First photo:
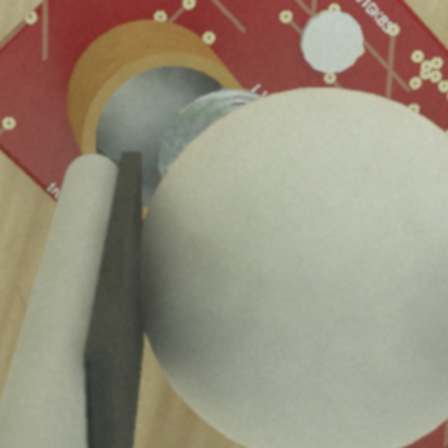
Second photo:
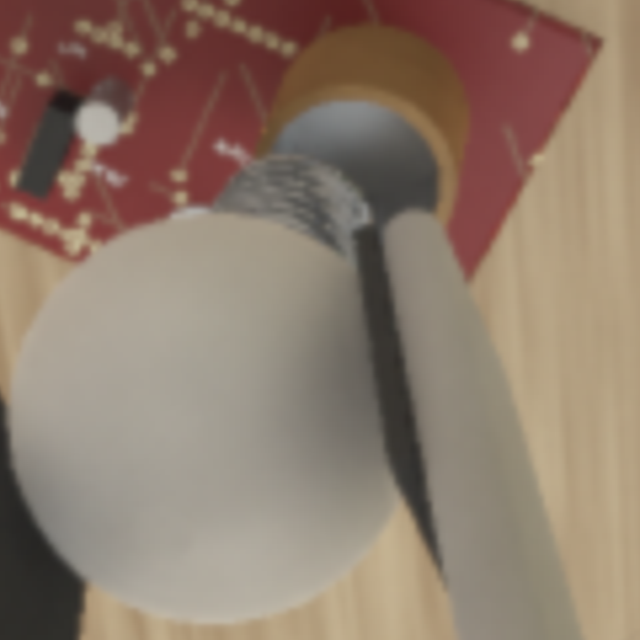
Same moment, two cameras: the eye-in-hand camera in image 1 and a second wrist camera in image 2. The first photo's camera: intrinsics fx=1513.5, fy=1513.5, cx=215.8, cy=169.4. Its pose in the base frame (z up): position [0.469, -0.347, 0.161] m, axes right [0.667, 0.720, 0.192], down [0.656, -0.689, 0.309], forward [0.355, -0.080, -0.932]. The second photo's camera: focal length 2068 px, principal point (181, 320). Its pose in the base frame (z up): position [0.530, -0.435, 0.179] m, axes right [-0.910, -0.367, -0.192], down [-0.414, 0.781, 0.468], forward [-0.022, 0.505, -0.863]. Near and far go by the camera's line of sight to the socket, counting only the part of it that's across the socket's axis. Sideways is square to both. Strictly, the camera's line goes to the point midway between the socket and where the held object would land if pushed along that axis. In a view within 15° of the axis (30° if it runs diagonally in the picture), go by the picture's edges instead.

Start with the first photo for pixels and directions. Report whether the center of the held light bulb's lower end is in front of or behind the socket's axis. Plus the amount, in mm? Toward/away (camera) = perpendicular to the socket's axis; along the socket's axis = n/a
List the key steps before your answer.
The first photo: leading end at (225, 155), socket at (170, 138)
The second photo: leading end at (294, 224), socket at (352, 182)
Let g be the gap along the axis, d the offset away from the first photo's camera, and s the offset to the right in the first photo
s ≈ 3.8 mm
In the first photo it looks 4.1 mm out along the axis: 0.33 g + 0.94 d - 0.04 s = 4.1
In the second photo it looks 4.8 mm out along the axis: 0.43 g - 0.35 d + 0.84 s = 4.8
Solving: g = 5.8 mm, d = 2.5 mm
So: Behind, 2.5 mm
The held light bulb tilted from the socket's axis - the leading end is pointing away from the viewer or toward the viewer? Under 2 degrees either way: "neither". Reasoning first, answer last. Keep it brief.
Leading end at (225, 155)
30 mm back along its center line: (317, 268)
If it were straight, that would be at (300, 269)
The difference has a component of 8.0 px away from the viewer
At about 11.36 px/mm, that's 8.0 / 11.36 = 0.7 mm
Its back end leans asin(0.7 / 30) = 1° that way, so its leading end points toward the viewer
So: neither
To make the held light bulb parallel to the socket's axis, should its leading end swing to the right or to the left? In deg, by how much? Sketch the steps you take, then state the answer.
Leading end at (225, 155)
30 mm back along its center line: (317, 268)
If it were straight, that would be at (300, 269)
The difference has a component of 15.0 px to the right
At about 12.62 px/mm, that's 15.0 / 12.62 = 1.2 mm
Its back end leans asin(1.2 / 30) = 2° that way, so its leading end points to the left
So: Right, 2 degrees
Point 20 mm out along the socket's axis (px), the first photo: (207, 204)
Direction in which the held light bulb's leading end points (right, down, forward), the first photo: [-0.24, -0.31, 0.92]
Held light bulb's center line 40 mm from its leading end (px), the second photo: (185, 483)
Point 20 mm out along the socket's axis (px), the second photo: (321, 287)
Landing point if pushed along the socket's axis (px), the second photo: (304, 196)
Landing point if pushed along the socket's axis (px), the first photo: (214, 138)
